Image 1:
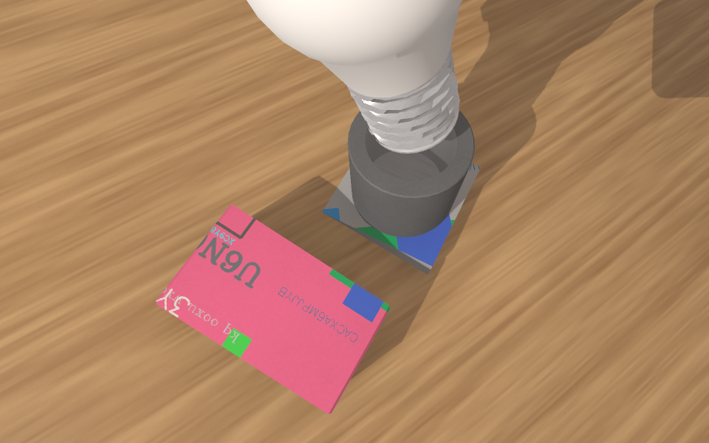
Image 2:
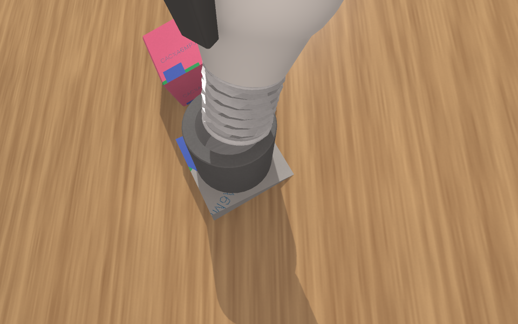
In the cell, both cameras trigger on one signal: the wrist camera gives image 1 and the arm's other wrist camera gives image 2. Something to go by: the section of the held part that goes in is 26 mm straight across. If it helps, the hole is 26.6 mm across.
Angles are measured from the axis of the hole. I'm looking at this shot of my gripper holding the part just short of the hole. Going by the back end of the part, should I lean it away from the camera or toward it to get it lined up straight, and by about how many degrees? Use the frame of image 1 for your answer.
Away from the camera, 4°
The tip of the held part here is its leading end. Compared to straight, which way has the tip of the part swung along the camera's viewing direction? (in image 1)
Away from the camera
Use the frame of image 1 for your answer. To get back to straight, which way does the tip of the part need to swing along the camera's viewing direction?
Toward the camera
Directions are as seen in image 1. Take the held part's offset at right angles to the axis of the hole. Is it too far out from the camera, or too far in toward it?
Too far out from the camera, 3.9 mm.
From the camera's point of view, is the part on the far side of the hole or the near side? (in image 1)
The far side
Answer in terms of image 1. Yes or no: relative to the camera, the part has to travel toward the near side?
Yes
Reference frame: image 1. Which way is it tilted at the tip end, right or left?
right
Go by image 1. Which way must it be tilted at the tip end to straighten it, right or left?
left
